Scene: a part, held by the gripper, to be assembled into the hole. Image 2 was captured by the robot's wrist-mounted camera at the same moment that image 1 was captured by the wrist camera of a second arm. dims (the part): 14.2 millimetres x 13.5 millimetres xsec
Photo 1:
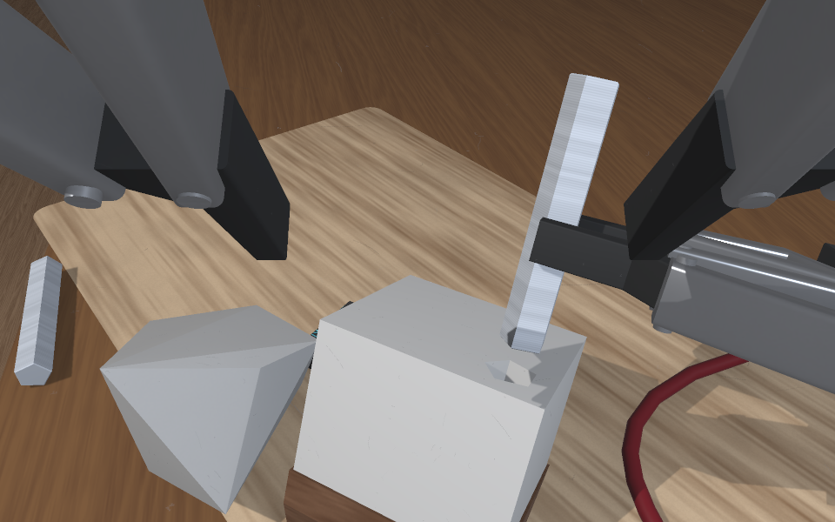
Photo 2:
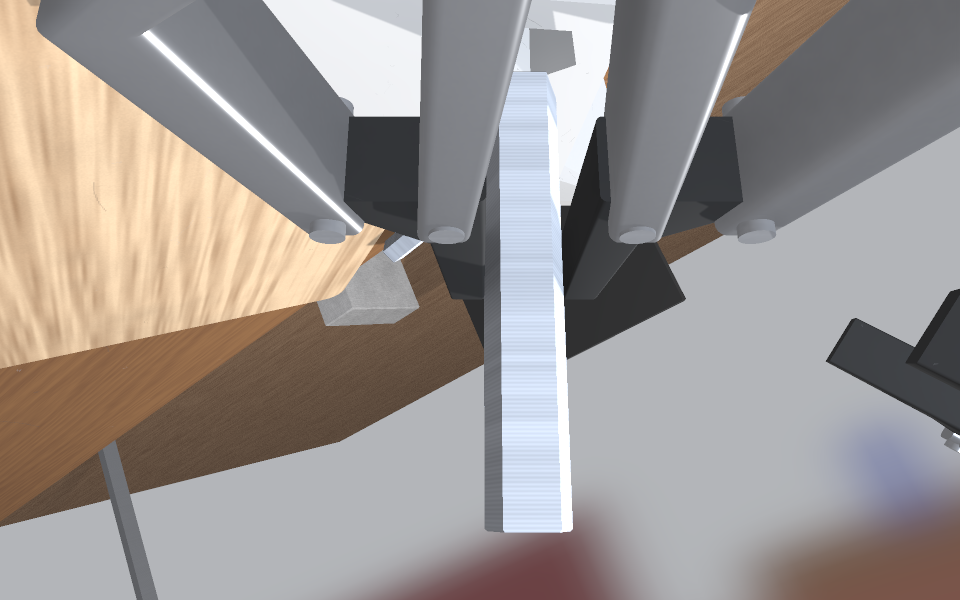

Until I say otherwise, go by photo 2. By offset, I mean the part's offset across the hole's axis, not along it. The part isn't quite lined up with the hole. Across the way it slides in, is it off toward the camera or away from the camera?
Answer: toward
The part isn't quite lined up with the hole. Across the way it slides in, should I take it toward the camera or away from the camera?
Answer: away
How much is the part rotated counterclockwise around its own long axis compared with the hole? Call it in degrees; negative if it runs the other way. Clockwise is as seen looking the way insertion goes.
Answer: 6
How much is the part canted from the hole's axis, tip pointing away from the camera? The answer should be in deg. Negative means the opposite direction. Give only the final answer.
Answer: 0
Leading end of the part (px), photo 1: (522, 343)
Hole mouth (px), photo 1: (510, 372)
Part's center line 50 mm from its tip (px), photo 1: (566, 187)
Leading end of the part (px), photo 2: (520, 89)
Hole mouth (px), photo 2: (538, 53)
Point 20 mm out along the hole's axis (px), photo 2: (540, 143)
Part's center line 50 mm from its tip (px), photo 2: (525, 341)
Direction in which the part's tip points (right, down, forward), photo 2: [0.00, -0.95, 0.30]
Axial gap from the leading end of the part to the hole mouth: 8.8 mm
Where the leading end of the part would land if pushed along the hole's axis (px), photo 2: (519, 51)
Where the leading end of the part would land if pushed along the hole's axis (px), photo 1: (515, 368)
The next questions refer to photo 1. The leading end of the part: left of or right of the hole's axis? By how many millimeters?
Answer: Right, 1.0 mm
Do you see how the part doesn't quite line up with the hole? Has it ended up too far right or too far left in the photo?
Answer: It's ended up too far right.
